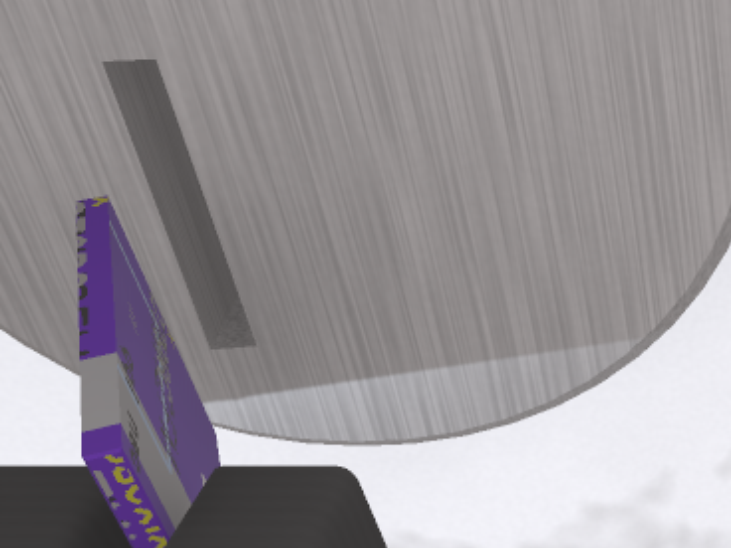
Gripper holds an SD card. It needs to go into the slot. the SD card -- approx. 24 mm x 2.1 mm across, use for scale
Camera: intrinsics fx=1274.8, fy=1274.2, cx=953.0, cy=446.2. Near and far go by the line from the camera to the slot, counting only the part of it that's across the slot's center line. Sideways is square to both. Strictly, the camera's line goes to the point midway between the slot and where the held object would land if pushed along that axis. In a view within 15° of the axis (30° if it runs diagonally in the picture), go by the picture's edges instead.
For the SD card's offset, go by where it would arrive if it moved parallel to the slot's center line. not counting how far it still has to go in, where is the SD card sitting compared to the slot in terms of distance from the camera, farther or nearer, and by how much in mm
farther, 7.8 mm
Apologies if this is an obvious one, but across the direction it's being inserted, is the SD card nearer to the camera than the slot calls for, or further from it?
further
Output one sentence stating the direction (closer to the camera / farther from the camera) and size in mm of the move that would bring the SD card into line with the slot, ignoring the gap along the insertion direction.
Move it 7.8 mm closer to the camera.
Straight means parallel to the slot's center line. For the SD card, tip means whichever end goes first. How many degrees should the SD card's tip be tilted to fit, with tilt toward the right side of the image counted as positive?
16°
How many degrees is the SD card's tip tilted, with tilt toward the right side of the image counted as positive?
-16°
